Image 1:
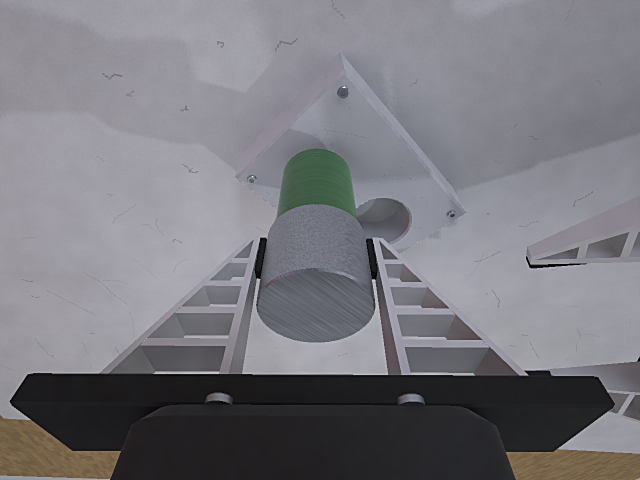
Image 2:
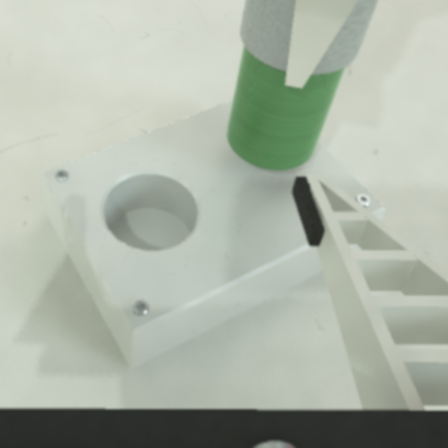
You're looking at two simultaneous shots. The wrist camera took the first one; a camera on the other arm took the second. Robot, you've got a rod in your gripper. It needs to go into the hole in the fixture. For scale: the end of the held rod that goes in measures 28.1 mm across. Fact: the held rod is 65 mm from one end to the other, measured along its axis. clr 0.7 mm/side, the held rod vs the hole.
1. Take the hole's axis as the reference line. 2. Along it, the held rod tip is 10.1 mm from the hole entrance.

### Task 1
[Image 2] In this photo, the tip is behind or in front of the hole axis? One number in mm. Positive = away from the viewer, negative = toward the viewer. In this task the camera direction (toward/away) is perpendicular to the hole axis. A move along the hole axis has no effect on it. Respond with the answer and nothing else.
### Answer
29.0
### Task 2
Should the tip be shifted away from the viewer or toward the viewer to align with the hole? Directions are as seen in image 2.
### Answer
Toward
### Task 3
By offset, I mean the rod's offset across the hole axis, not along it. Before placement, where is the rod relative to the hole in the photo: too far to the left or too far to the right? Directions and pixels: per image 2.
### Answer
It's too far to the right.
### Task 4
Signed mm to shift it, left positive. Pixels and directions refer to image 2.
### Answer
32.8 mm
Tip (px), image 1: (317, 180)
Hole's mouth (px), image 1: (379, 224)
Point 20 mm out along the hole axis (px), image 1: (386, 252)
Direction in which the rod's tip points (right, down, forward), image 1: [0.00, -0.66, 0.75]
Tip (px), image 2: (270, 137)
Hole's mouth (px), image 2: (150, 208)
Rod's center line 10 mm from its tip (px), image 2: (277, 114)
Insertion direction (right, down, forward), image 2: [0.01, 0.63, 0.77]
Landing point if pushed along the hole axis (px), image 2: (265, 157)
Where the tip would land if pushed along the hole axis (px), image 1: (316, 168)
